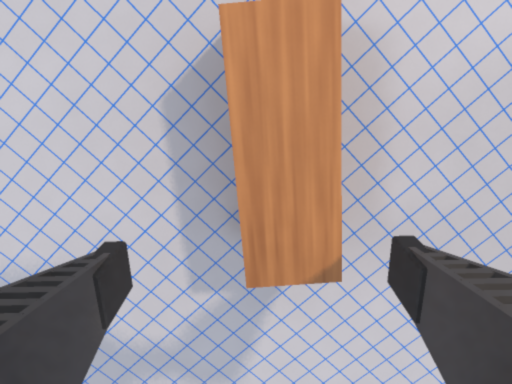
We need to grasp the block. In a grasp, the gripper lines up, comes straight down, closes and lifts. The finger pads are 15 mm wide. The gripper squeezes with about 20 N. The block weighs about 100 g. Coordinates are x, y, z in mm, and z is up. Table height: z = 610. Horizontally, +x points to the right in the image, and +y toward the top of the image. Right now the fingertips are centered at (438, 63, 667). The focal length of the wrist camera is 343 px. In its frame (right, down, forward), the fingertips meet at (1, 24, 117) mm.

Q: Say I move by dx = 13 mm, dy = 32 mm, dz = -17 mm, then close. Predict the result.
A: It's held firmly, and lifts cleanly.
